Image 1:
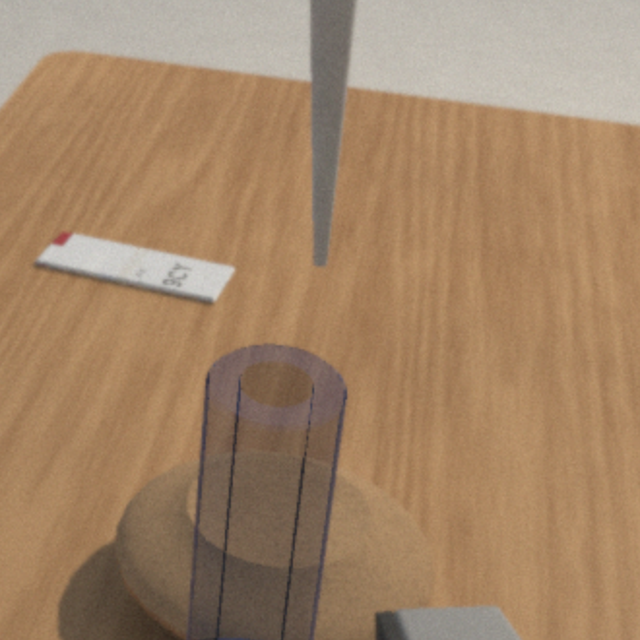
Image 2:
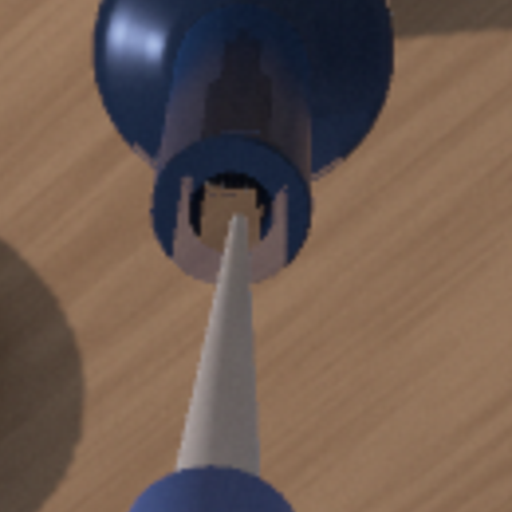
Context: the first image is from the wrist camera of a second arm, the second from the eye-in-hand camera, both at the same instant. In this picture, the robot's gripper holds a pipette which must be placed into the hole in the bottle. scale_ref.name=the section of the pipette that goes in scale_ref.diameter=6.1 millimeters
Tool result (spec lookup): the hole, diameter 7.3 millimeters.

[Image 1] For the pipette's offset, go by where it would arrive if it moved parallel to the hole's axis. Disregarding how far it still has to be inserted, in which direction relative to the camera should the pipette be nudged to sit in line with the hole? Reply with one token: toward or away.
away

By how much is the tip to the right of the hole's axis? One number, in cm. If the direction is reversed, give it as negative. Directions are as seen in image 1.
0.28

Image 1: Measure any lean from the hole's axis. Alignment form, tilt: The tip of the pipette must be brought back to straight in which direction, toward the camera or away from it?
The tip must be brought back 5° away from the camera.

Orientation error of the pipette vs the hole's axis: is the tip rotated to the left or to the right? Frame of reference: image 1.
Right

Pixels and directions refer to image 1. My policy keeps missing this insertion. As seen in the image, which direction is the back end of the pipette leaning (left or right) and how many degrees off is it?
Left, 3 degrees
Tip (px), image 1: (320, 263)
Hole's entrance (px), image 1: (276, 383)
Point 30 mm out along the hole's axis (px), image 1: (306, 105)
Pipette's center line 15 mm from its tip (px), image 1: (328, 105)
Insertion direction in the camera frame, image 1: [-0.04, 0.85, 0.52]
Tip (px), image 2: (239, 221)
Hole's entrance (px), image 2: (231, 212)
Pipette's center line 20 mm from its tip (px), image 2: (229, 341)
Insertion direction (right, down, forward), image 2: [-0.01, -0.30, 0.95]
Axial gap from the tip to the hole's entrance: 1.69 cm
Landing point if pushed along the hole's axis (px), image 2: (243, 155)
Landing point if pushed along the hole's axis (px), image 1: (302, 415)

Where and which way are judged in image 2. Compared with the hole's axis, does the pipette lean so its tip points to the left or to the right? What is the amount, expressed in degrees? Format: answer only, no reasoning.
0 degrees
